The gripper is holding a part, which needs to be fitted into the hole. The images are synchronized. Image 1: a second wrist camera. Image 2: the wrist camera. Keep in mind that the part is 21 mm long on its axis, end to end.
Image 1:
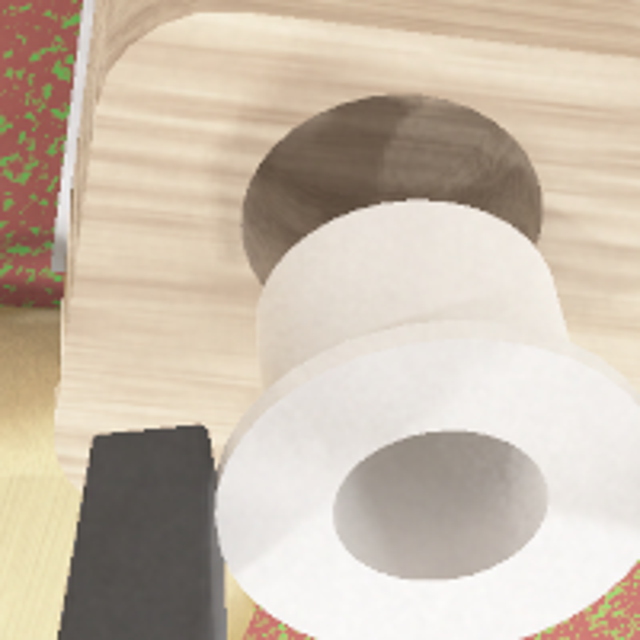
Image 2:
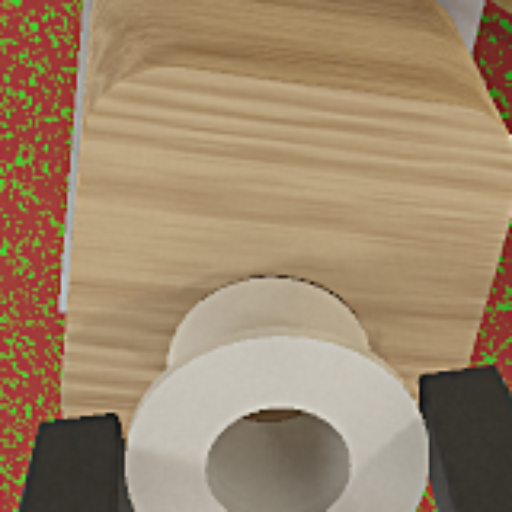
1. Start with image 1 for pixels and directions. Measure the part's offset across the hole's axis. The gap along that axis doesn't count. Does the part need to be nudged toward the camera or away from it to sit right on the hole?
Toward it
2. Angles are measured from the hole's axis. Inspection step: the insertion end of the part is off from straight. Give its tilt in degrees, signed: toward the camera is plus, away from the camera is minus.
3°
